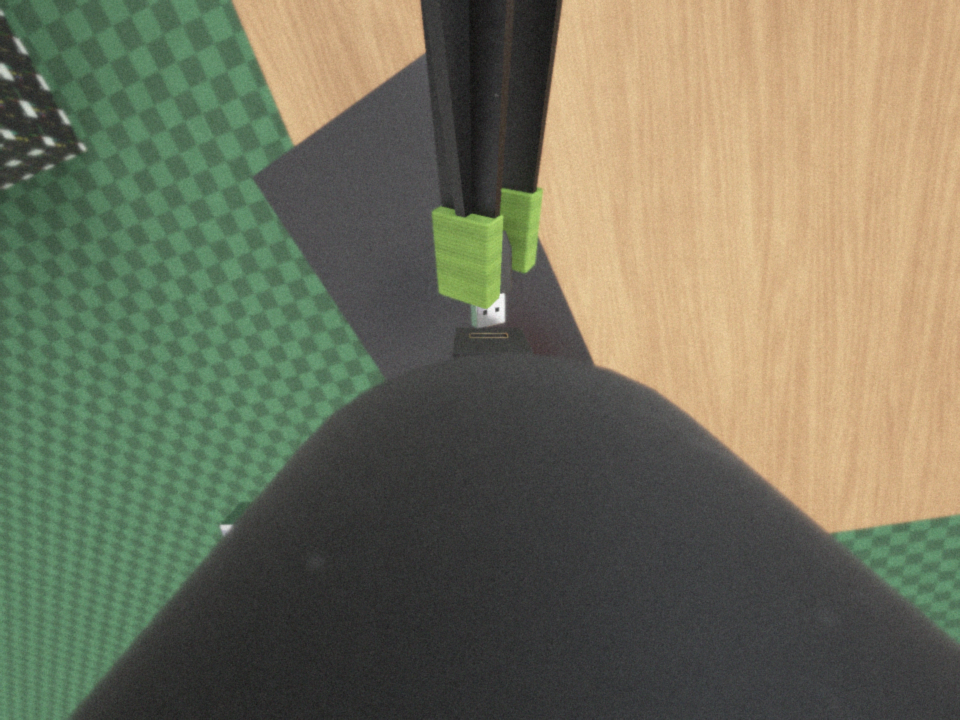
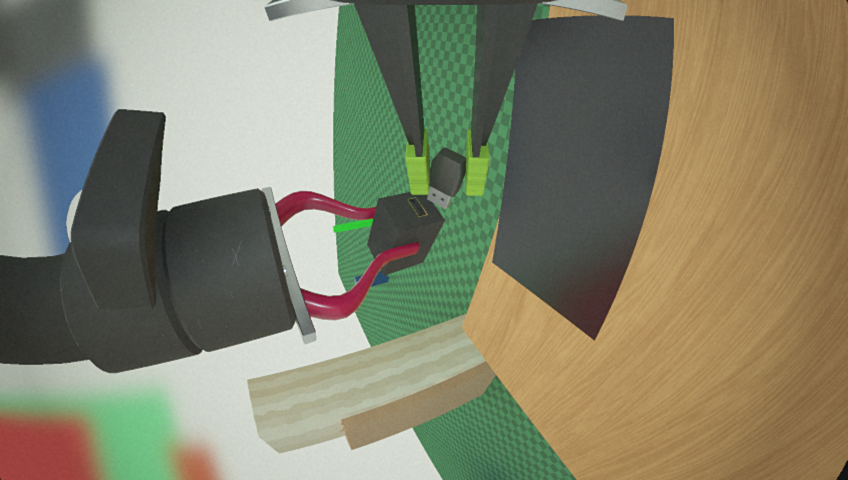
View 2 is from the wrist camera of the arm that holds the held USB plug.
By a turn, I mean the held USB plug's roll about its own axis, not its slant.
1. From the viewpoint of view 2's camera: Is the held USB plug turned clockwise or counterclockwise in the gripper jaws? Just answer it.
Clockwise

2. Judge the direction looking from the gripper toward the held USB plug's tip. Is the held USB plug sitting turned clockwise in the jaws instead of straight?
Yes
